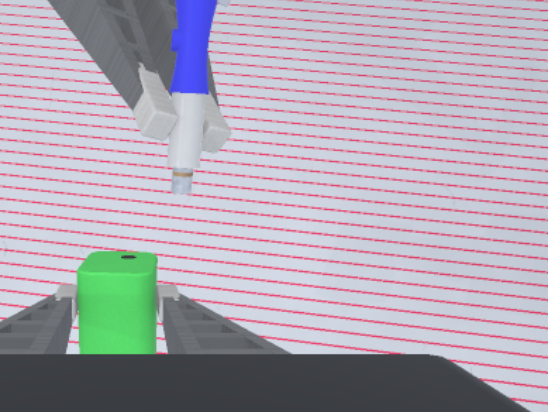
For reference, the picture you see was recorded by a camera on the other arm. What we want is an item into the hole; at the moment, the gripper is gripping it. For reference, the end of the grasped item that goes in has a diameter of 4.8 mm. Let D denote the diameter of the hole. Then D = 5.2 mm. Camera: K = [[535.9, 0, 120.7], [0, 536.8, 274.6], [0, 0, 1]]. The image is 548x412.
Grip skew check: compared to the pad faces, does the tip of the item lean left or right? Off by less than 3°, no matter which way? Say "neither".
Right
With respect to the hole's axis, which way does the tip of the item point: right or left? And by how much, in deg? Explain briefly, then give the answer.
Tip at (181, 192)
30 mm back along its center line: (191, 59)
If it were straight, that would be at (184, 59)
The difference has a component of 7.4 px right
At about 4.47 px/mm, that's 7.4 / 4.47 = 1.7 mm
Its back end leans asin(1.7 / 30) = 3° that way, so its tip points left
=> 3° left
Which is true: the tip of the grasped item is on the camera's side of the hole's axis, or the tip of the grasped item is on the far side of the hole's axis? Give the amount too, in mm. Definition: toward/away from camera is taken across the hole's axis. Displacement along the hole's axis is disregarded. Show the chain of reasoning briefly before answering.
Tip at (181, 192), hole at (128, 257)
Gap along the axis ≈ 27.5 mm
Pushed straight in, it lands at (178, 300)
Its miss has a component of 42.3 px towards the camera
Scale that way ≈ 0.96 px/mm
Offset = 42.3 / 0.96 = 44.1 mm
=> 44.1 mm to the camera's side
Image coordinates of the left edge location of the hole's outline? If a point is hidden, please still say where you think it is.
(120, 257)
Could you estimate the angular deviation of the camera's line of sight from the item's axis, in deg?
81
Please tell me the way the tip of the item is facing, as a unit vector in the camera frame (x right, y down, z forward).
[-0.05, 0.95, 0.31]
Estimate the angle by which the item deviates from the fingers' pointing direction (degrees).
55
